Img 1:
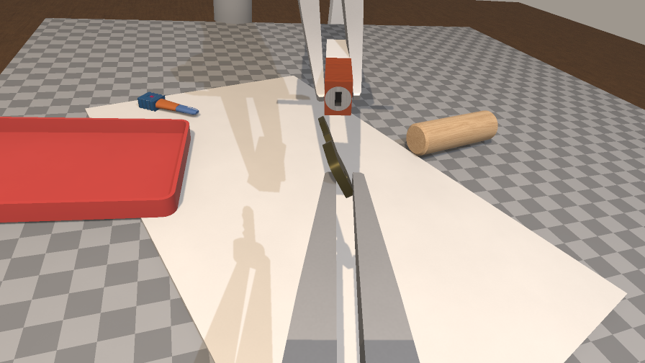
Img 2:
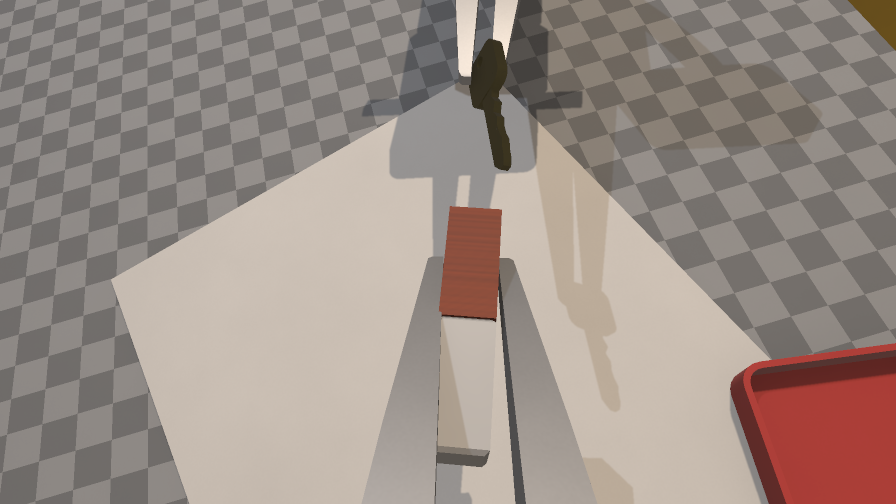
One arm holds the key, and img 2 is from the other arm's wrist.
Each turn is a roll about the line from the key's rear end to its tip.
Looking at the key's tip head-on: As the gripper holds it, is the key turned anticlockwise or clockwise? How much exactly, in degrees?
clockwise, 24 degrees
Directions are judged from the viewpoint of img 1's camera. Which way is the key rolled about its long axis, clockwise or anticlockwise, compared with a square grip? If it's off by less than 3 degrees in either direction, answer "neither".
anticlockwise
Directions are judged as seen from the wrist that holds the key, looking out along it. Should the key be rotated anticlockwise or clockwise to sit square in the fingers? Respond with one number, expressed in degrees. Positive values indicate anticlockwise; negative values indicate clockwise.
-24
